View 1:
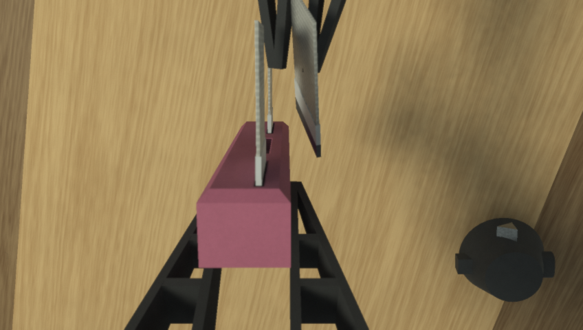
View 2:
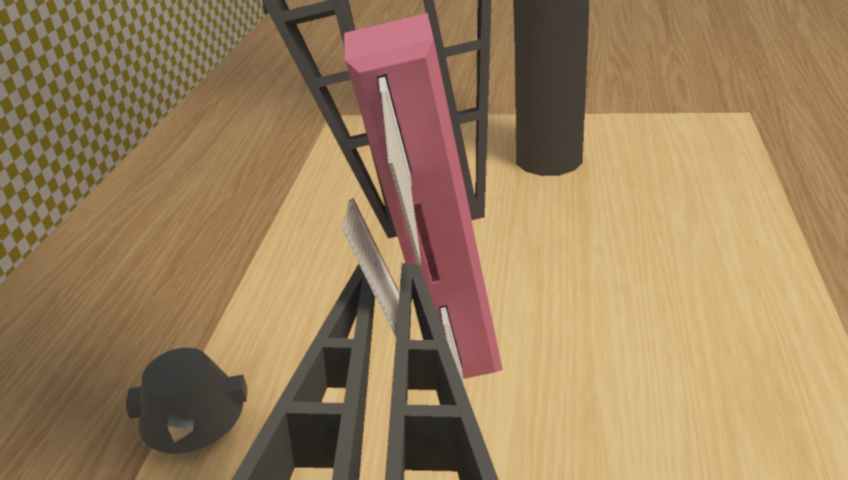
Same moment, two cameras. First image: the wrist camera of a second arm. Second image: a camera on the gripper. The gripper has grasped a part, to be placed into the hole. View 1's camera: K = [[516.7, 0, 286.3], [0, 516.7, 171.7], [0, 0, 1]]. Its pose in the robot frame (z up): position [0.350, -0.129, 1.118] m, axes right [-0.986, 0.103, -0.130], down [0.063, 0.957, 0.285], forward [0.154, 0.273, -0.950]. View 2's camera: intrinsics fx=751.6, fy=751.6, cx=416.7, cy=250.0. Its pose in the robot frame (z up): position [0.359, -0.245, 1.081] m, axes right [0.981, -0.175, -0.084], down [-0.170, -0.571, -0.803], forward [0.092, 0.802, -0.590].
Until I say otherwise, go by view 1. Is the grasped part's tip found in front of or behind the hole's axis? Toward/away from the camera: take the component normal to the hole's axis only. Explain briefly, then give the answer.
View 1: tip at [307, 131], hole at [266, 145]
View 2: tip at [373, 245], hole at [426, 245]
Let g be the gap along the axis, d the offset away from view 1's camera, and s the offset to the right in view 1
s ≈ 11.6 mm
In view 1 it looks 3.8 mm out along the axis: 0.98 g + 0.18 d - 0.01 s = 3.8
In view 2 it looks -1.9 mm out along the axis: 0.63 g + 0.77 d + 0.07 s = -1.9
Solving: g = 5.5 mm, d = -8.0 mm
=> In front
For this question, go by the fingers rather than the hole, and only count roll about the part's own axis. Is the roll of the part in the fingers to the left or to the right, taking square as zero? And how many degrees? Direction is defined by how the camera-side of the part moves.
Right, 26 degrees
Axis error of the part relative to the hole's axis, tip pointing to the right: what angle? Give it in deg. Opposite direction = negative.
4
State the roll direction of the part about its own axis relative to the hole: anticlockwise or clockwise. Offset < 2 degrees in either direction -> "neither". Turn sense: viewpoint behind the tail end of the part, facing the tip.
Anticlockwise
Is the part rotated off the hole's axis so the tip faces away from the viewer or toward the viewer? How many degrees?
Away, 27 degrees
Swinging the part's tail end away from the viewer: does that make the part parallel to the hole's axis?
Yes
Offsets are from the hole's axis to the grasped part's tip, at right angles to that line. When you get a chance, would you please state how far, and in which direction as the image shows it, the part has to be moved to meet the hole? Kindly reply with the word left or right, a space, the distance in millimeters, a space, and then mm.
left 11.6 mm
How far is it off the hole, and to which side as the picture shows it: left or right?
11.6 mm to the right
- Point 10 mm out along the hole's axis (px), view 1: [266, 110]
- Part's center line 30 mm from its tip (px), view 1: [302, 28]
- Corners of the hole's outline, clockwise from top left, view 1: [265, 137], [271, 137], [269, 153], [261, 153]
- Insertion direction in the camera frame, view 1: [0.00, 0.97, 0.23]
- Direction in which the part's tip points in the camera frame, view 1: [0.07, 0.76, 0.64]
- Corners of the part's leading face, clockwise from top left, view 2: [349, 199], [353, 197], [398, 288], [393, 290]
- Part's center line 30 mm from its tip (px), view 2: [372, 276]
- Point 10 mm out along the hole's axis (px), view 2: [430, 271]
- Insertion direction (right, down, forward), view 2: [-0.08, -0.63, 0.77]
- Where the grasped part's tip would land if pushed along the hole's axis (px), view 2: [373, 231]
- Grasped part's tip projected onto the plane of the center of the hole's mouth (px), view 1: [307, 150]
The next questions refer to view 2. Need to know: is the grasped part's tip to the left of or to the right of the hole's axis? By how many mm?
Left, 12.6 mm
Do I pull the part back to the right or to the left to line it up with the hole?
right
